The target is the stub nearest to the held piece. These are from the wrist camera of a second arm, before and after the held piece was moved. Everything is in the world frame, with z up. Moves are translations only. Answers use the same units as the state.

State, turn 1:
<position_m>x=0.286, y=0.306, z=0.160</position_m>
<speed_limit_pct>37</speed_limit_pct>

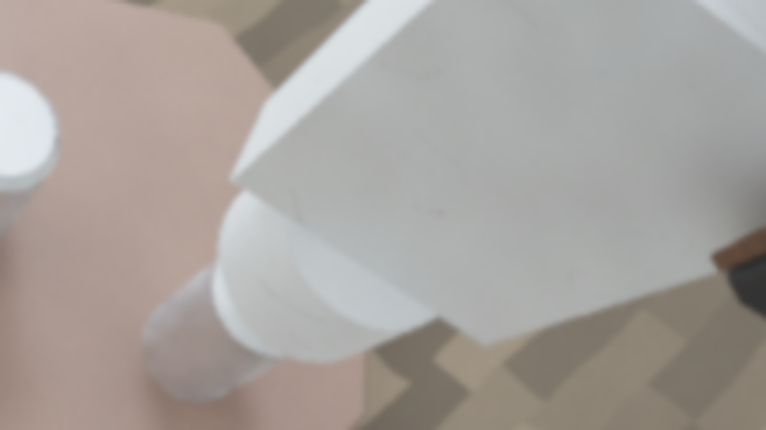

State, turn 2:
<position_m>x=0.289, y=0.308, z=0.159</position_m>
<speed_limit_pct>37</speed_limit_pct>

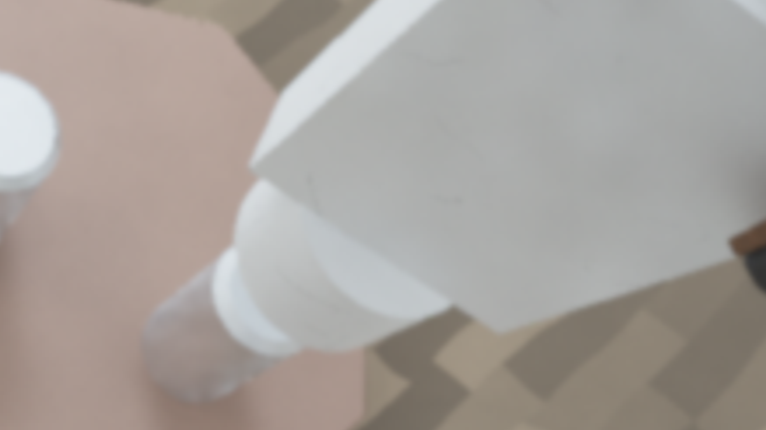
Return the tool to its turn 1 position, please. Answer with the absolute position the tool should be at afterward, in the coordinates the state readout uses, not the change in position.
x=0.286, y=0.306, z=0.160

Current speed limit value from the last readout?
37%

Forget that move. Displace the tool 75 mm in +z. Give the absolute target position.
x=0.289, y=0.308, z=0.234
